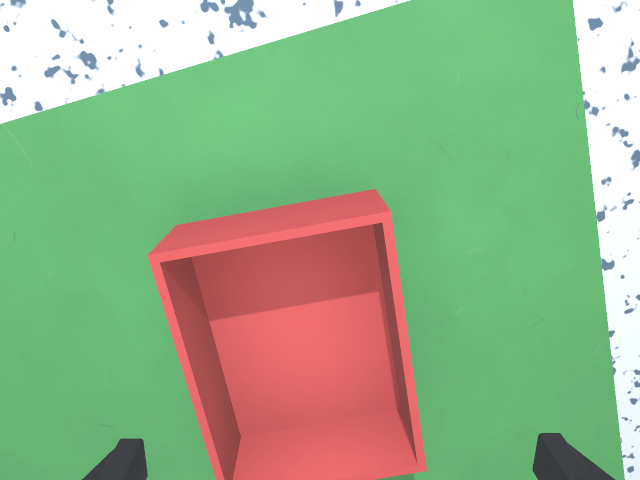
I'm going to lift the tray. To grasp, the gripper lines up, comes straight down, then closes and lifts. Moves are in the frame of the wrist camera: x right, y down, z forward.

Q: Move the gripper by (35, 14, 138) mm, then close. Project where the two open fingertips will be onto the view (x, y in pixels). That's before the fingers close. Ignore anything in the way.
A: (306, 366) and (485, 364)

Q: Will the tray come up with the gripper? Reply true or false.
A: true
